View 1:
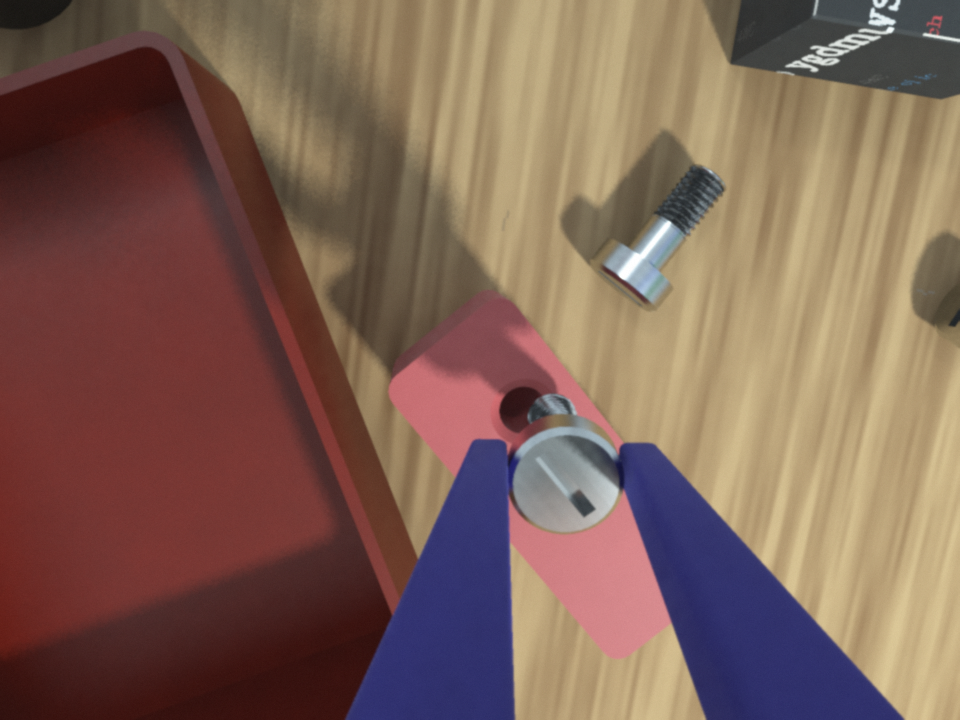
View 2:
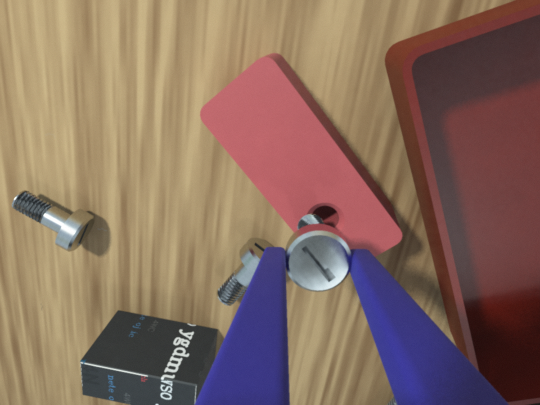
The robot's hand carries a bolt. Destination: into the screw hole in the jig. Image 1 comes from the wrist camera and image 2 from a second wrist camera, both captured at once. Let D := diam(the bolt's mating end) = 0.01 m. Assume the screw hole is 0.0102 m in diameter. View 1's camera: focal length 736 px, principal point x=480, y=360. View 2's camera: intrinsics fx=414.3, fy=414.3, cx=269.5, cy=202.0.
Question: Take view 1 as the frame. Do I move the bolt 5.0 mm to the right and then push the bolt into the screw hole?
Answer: Not yet. That move goes the wrong way. Swing the bolt's rear end 6° to the right and 7° toward the top of the picture, pivoting on its leading end. Shift the bolt 5.0 mm to the left. Then push it straight in.
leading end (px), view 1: x=552, y=415
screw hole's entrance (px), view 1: x=524, y=412
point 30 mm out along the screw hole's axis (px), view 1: x=548, y=453
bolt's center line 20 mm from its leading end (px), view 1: x=560, y=455
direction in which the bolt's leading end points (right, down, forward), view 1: [0.02, -0.27, 0.96]
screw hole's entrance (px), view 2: x=325, y=220
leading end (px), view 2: x=310, y=226
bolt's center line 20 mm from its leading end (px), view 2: x=315, y=247
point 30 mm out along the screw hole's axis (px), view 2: x=324, y=262
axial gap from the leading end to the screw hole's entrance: 4.8 mm
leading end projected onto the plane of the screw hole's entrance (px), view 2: x=311, y=220
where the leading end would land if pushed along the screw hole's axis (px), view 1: x=548, y=410
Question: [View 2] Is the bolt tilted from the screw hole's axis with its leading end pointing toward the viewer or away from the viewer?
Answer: away
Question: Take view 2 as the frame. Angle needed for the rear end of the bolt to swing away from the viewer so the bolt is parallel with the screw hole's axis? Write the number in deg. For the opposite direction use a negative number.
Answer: 7
